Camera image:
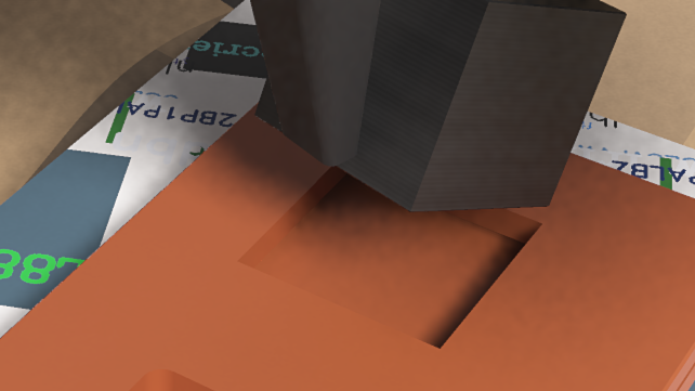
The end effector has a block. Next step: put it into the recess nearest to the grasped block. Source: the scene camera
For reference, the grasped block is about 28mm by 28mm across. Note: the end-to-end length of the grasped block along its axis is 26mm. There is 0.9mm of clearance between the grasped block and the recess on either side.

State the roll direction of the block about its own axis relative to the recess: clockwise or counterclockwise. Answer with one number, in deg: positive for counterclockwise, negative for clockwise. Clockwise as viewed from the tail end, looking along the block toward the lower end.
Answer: -18

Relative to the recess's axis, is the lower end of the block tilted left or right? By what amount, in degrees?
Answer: left, 13°

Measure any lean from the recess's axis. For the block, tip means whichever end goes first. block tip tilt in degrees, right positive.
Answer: -13

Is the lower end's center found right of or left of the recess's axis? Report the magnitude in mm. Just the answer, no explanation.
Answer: right, 0.1 mm

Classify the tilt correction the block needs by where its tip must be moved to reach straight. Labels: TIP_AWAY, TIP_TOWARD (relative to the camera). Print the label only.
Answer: TIP_AWAY

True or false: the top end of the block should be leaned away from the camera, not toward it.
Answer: False
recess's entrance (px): (391, 242)
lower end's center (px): (401, 161)
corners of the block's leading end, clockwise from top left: (253, 116), (394, 118), (548, 207), (410, 212)
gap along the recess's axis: 13.3 mm
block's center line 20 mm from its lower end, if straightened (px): (417, 28)
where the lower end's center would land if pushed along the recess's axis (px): (392, 242)
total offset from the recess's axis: 0.1 mm
